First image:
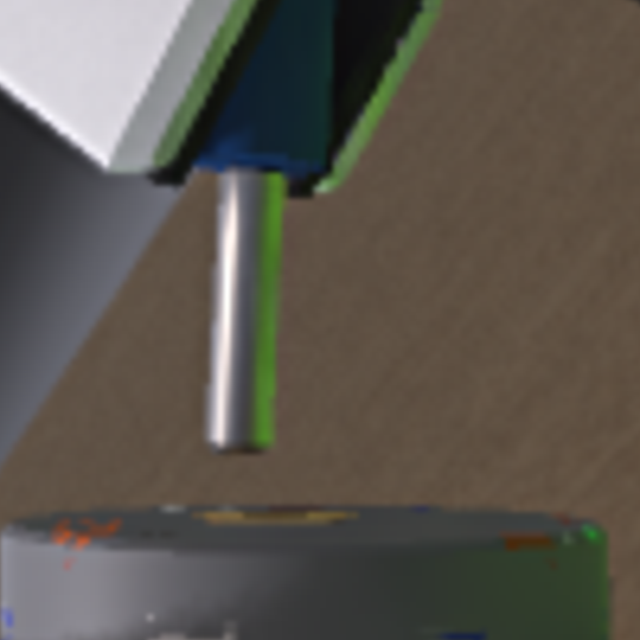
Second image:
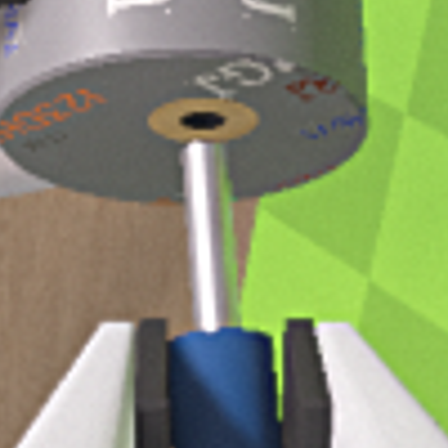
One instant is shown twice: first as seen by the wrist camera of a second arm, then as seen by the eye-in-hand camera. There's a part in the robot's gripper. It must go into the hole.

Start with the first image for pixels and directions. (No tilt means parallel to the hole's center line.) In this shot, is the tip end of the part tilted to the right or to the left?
It's tilted to the left.
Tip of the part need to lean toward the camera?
No
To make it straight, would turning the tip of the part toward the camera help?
No
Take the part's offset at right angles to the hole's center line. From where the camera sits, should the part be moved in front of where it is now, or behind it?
in front
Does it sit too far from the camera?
Yes.
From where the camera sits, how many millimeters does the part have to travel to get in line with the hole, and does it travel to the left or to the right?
2 mm, to the right
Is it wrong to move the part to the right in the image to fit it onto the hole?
No
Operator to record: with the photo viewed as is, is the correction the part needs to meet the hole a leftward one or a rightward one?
Rightward
